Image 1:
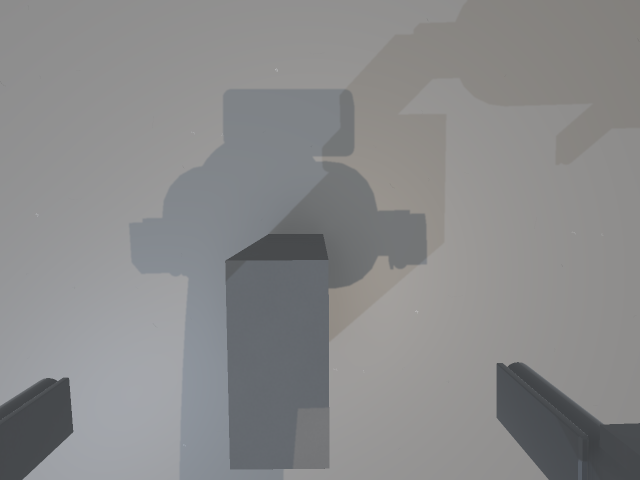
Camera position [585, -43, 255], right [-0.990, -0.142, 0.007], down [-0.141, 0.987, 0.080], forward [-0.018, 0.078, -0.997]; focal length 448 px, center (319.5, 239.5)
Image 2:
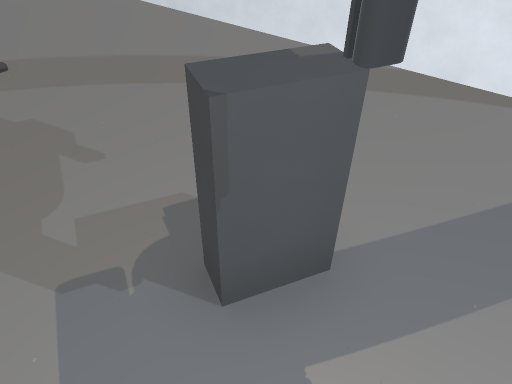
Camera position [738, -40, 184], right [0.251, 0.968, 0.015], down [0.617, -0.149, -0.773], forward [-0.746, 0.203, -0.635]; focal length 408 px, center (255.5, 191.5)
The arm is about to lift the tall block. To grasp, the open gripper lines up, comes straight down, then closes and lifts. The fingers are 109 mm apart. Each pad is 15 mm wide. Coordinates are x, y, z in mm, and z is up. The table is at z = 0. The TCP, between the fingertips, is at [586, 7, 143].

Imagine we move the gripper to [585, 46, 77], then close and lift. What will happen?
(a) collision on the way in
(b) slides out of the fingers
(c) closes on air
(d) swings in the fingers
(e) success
e

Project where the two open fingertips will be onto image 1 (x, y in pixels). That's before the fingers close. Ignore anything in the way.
[153, 422] and [417, 413]

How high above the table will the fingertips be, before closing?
77 mm
